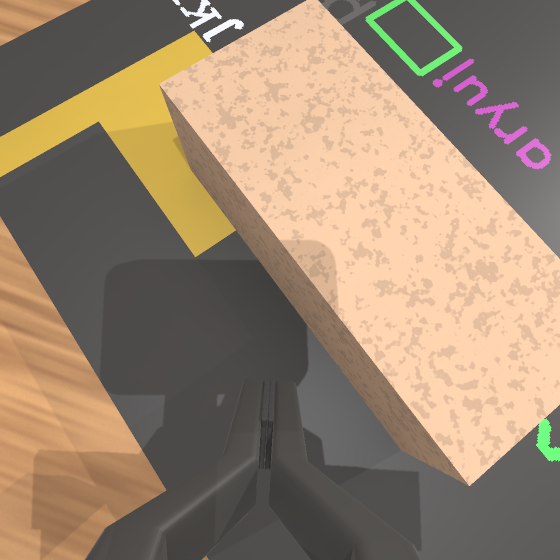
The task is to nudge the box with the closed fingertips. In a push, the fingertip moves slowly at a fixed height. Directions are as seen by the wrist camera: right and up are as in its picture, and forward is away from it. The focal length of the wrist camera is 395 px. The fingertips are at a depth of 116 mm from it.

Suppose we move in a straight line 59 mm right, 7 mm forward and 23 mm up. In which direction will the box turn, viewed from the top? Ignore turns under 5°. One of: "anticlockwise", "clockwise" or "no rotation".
anticlockwise

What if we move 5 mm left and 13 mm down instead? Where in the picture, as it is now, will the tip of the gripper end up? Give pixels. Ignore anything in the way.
[250, 446]

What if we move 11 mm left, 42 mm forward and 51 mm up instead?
[243, 242]

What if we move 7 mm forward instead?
[269, 396]

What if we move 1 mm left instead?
[264, 403]

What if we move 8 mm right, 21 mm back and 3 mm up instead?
[298, 418]

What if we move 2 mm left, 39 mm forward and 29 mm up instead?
[267, 298]
